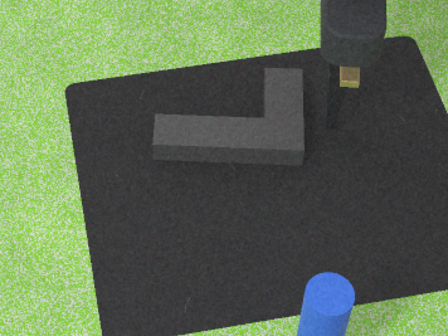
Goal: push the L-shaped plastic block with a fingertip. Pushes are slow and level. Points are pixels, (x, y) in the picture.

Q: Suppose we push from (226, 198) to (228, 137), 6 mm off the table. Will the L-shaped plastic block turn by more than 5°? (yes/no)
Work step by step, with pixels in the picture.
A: In the picture, it goes mostly up.
The center of mass is at (245, 127).
The push's line passes left of the center of mass.
Pushing up, left of the center of mass, turns it clockwise.
Answer: yes
